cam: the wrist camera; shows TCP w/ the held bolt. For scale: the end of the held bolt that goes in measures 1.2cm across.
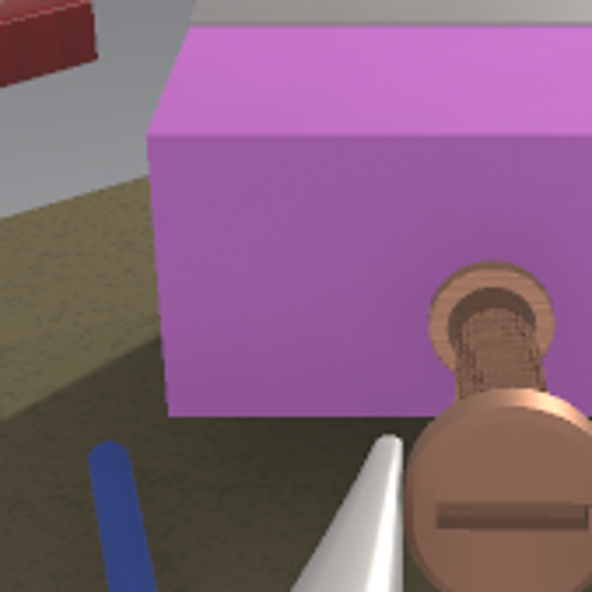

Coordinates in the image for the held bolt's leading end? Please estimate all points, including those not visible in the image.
(496, 348)
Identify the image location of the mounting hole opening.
(491, 328)
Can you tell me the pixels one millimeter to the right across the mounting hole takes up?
6.9
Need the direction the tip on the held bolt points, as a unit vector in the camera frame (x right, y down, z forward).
[0.03, -0.32, 0.95]
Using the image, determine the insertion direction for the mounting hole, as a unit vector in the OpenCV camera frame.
[0.00, -0.50, 0.87]
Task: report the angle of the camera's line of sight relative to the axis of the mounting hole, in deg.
25
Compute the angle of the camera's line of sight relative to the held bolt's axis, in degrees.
14
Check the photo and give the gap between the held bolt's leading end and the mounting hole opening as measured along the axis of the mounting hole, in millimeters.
9
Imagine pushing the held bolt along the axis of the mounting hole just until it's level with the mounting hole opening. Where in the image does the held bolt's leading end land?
(493, 322)
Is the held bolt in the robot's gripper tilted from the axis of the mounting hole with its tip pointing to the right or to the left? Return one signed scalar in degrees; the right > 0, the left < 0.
0
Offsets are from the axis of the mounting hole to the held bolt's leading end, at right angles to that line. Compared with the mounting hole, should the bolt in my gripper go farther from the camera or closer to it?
It should go farther from the camera.
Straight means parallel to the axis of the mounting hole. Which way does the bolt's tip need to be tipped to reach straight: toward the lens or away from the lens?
Toward the lens, by 12°.
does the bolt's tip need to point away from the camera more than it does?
no
